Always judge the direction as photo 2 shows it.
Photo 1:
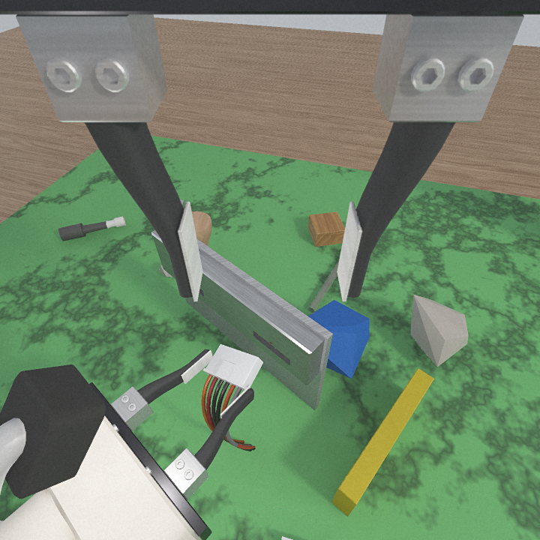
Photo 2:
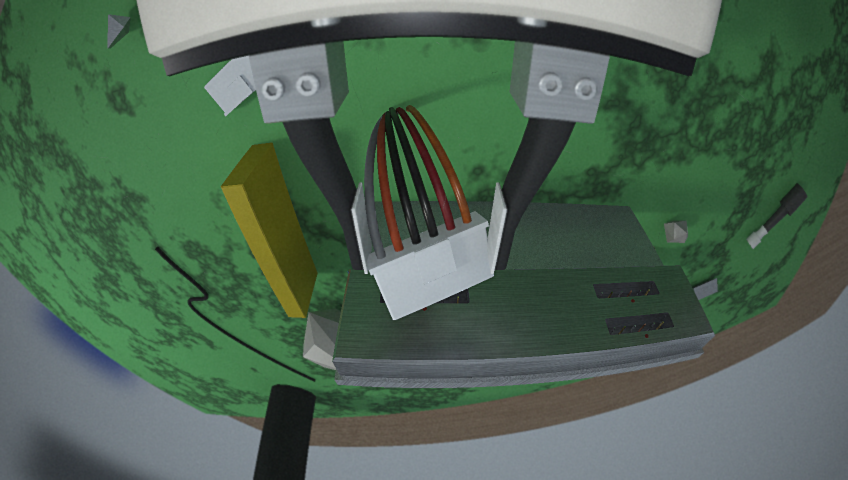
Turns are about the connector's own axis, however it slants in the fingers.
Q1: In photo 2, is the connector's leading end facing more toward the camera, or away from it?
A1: Away

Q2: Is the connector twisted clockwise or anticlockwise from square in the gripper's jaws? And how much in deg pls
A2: Anticlockwise, 21 deg
